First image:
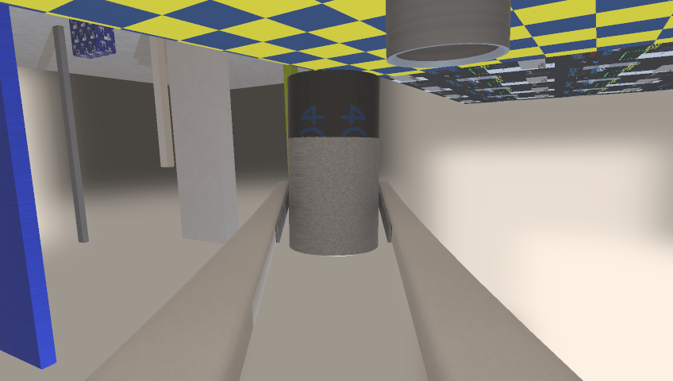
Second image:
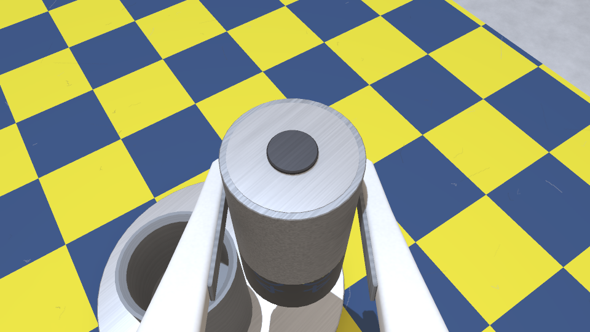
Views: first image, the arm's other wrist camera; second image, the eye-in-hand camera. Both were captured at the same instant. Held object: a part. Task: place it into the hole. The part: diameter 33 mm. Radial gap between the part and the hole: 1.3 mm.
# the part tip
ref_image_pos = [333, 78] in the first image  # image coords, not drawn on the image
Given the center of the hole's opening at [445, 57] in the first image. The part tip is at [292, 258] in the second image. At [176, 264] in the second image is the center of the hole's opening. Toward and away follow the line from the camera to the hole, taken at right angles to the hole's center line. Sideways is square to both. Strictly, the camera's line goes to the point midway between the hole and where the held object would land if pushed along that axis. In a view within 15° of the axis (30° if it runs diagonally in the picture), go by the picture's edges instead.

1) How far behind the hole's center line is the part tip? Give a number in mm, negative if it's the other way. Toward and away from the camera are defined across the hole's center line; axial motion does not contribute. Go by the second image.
-15.2

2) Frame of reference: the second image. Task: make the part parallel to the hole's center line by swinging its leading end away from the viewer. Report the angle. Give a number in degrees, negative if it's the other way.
-2

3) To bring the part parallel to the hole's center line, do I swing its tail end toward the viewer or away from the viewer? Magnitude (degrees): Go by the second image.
Away, 2°

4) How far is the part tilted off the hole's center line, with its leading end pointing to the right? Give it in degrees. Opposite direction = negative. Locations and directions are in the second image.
-1
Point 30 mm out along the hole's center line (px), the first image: [445, 141]
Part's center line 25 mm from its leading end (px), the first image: [333, 148]
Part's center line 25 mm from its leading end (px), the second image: [292, 224]
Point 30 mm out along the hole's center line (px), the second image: [152, 223]
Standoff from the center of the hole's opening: 6.2 mm
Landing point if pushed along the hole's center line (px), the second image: [293, 265]
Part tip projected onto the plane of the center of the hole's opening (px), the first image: [333, 60]

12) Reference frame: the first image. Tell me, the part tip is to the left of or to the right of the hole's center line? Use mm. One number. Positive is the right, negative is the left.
-39.7

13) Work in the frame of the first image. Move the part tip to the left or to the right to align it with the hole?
Right
